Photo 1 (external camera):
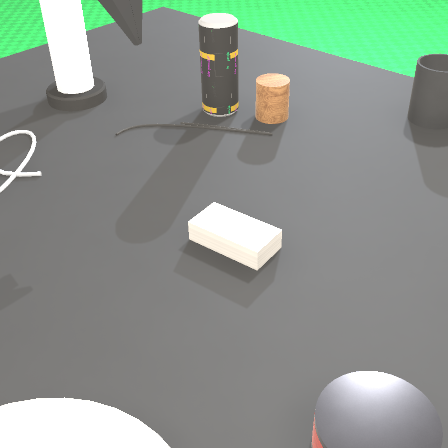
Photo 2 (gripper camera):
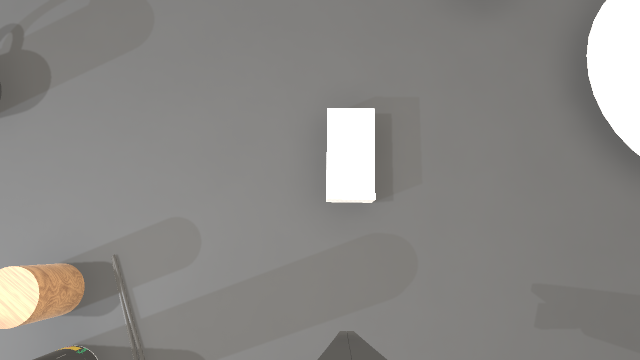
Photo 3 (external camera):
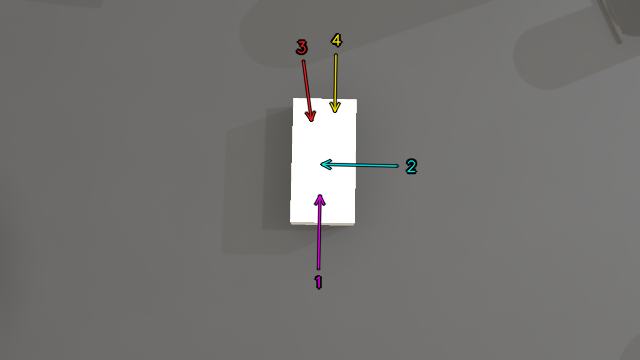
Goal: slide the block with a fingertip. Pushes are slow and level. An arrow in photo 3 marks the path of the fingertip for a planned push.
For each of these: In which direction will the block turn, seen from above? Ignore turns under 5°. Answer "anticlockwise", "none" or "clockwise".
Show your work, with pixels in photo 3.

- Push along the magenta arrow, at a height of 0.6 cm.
Center of mass: (323, 162)
Path: (318, 268) to (319, 196)
Looking along the push, its line passes 0.2 cm left of the center of mass.
That leaves almost no lever to turn it.
Answer: none
